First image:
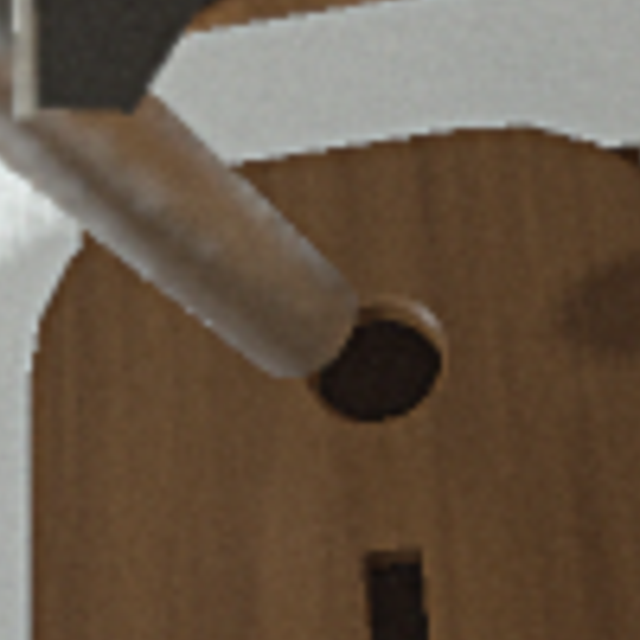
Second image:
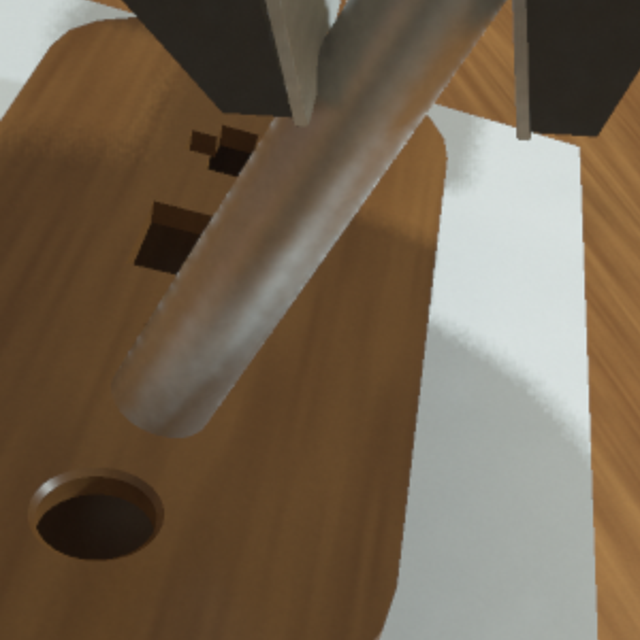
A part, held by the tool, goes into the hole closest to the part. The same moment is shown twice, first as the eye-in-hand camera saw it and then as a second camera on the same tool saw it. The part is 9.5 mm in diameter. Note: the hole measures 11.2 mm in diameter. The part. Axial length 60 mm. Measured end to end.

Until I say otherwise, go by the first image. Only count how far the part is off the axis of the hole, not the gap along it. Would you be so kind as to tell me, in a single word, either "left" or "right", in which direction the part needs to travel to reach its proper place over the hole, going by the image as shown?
right

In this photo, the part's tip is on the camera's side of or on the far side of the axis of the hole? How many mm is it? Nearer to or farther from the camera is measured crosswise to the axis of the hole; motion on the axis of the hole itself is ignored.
2.4 mm to the camera's side

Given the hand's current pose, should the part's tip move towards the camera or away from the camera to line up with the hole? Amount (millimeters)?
2.4 mm away

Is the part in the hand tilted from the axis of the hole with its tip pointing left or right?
Right

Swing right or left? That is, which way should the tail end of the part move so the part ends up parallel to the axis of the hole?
Right
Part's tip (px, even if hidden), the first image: (306, 325)
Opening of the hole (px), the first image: (375, 359)
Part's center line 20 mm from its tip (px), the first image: (172, 208)
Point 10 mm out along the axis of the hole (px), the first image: (358, 303)
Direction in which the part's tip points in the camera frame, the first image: [0.48, 0.30, 0.82]
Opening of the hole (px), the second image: (97, 513)
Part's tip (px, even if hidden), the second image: (157, 405)
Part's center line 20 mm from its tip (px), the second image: (247, 270)
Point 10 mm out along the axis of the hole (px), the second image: (103, 446)
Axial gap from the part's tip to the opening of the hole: 13.7 mm
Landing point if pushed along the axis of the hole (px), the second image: (145, 495)
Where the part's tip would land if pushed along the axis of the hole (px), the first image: (334, 400)
